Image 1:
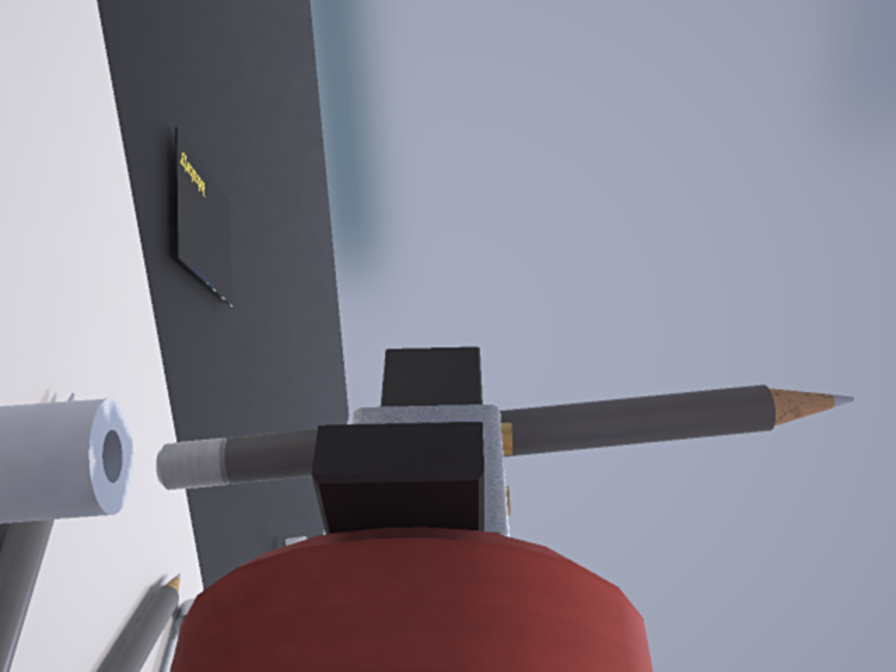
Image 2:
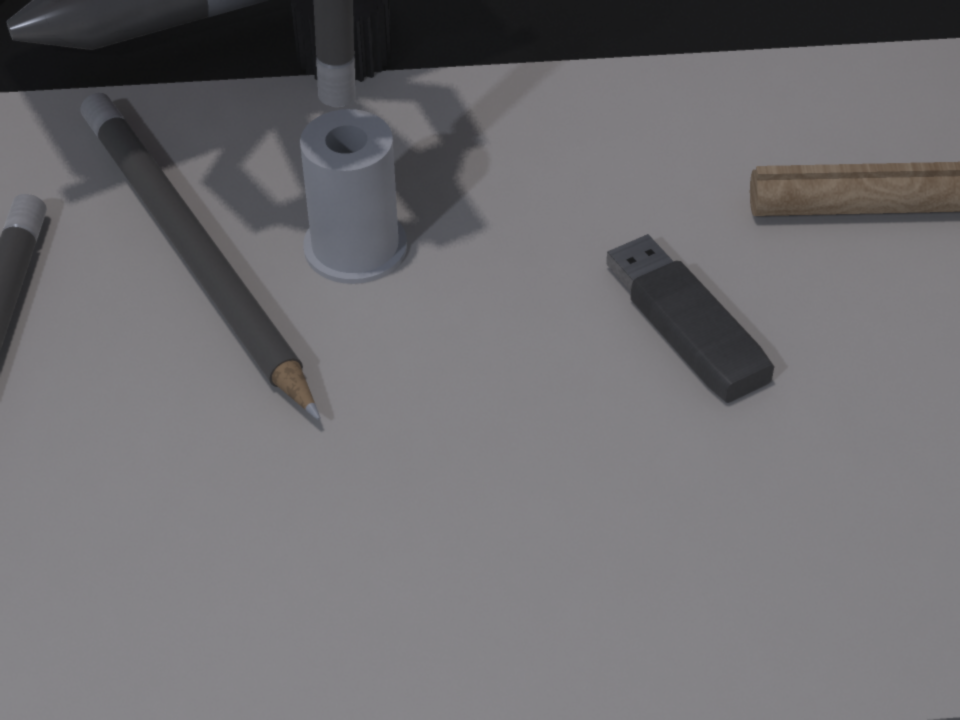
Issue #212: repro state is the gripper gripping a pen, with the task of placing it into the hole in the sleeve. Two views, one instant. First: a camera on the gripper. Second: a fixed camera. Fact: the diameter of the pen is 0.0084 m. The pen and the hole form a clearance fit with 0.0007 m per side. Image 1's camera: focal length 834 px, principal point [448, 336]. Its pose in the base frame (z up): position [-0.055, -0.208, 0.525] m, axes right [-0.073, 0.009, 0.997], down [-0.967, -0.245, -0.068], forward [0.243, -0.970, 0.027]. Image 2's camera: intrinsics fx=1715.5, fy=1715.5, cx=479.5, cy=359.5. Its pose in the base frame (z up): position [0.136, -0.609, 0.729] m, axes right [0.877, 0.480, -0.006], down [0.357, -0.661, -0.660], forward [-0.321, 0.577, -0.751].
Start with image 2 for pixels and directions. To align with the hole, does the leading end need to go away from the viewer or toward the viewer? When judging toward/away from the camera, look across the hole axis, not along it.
toward

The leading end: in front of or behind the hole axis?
behind

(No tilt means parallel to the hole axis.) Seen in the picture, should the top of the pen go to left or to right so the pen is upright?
left

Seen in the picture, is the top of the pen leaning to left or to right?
right
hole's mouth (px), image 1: [112, 456]
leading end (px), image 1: [162, 467]
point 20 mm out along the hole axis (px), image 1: [222, 448]
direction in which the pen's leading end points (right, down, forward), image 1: [-1.00, 0.10, 0.00]
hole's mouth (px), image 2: [346, 139]
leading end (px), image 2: [336, 98]
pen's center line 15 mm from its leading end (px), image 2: [334, 44]
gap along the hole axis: 10 mm
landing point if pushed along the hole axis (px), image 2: [339, 130]
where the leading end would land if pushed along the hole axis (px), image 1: [108, 471]

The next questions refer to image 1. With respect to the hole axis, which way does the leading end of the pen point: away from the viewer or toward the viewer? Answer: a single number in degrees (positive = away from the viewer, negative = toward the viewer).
2

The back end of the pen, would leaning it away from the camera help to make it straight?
Yes

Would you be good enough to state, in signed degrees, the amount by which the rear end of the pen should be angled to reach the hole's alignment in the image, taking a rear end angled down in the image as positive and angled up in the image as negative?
+2°

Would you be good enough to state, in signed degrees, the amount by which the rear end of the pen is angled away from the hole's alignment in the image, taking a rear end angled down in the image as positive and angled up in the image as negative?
-2°
